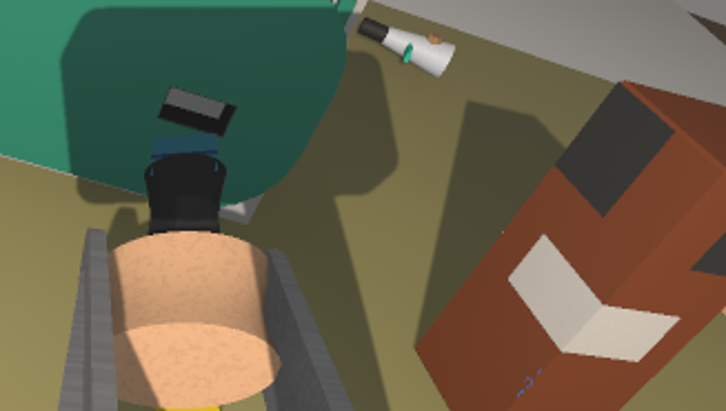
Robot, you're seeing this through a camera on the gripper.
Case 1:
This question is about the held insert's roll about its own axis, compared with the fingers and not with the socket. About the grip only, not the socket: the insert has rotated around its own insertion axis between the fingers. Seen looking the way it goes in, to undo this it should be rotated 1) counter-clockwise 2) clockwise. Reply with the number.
2
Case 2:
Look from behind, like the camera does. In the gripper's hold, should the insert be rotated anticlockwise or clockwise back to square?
It should be rotated clockwise by 16.8 degrees.
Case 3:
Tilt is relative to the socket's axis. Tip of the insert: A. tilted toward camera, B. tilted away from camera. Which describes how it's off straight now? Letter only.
A
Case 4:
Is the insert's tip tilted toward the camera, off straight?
Yes.
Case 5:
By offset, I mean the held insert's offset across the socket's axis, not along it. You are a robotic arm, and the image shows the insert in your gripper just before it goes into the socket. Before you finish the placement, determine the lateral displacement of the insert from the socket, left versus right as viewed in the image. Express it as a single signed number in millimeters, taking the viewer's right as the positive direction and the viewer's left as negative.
-3.0 mm
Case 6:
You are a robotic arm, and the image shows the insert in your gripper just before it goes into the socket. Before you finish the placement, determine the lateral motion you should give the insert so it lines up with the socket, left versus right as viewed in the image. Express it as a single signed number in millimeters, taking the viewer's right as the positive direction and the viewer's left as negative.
+3.0 mm
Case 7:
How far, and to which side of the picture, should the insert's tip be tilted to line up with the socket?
5.0° to the left
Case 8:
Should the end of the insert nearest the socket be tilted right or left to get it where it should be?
left
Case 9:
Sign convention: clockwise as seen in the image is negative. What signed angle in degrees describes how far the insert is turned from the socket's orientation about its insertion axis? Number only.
26.6
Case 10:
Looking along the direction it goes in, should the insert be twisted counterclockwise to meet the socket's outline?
No.
